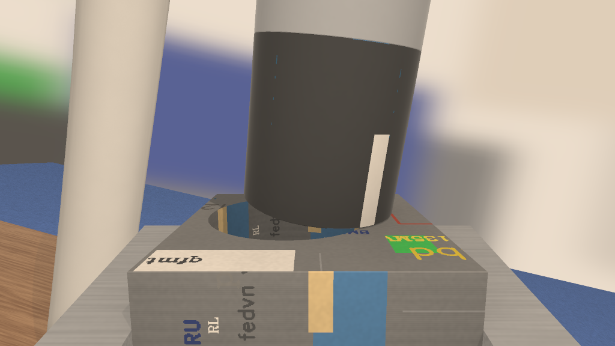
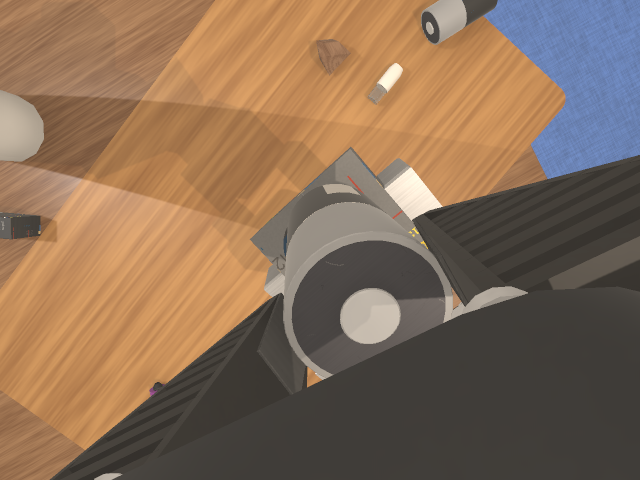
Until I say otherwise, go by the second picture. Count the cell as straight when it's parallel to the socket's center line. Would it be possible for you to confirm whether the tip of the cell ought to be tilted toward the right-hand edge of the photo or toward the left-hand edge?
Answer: It ought to be tilted toward the right-hand edge.
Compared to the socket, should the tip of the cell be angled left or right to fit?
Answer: Right.
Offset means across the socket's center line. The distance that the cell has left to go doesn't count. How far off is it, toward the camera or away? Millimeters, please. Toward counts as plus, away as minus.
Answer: +7 mm
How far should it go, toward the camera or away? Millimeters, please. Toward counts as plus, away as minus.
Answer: -7 mm
